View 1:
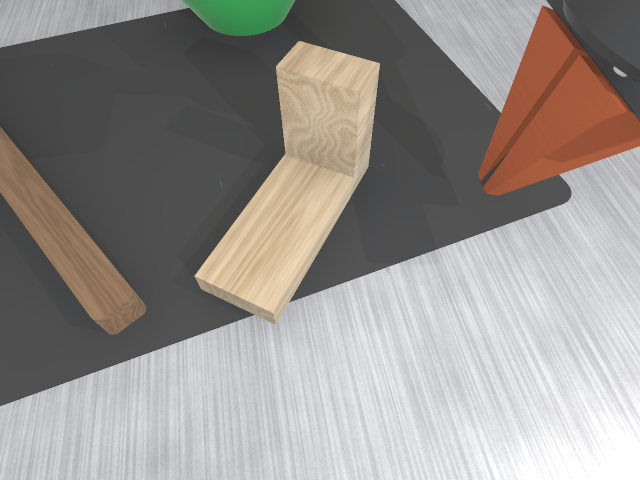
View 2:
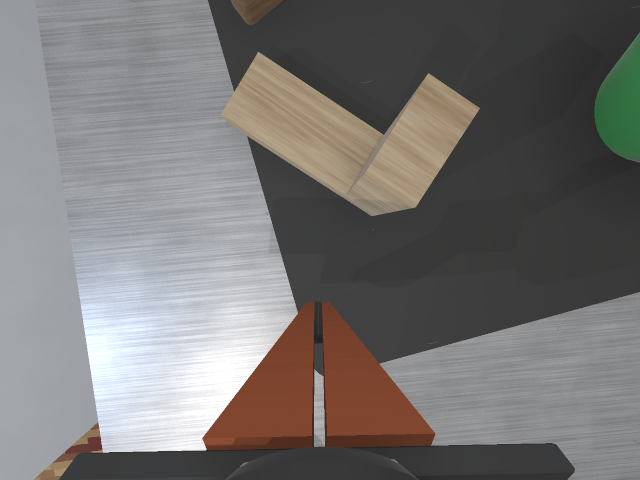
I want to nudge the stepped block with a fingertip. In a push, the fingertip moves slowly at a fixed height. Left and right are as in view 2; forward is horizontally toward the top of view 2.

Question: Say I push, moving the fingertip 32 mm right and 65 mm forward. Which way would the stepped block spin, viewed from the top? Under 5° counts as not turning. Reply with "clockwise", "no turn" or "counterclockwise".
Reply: counterclockwise

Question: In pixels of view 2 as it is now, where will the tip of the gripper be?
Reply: [376, 187]

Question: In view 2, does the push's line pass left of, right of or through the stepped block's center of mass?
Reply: Right of it

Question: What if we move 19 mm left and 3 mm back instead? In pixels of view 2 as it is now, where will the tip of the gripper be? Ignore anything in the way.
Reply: [284, 310]

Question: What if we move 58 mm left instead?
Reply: [214, 306]

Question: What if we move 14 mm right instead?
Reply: [344, 305]
